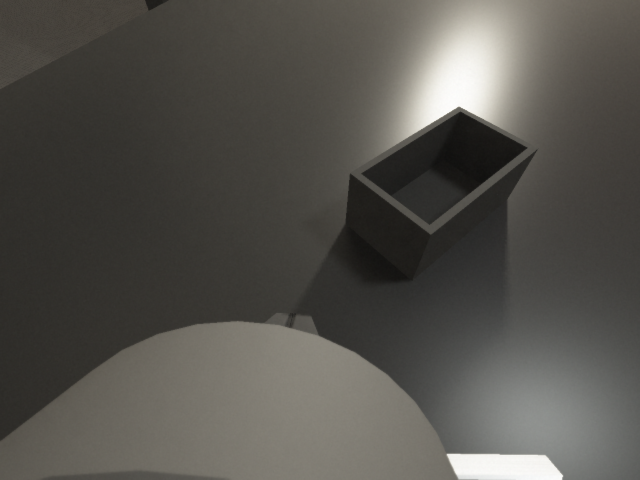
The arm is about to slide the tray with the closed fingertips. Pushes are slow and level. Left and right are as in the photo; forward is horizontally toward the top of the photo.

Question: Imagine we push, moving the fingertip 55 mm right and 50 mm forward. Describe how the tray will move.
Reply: It slides along with almost no turn.

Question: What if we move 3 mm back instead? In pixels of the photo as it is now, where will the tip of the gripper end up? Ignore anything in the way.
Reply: (292, 321)
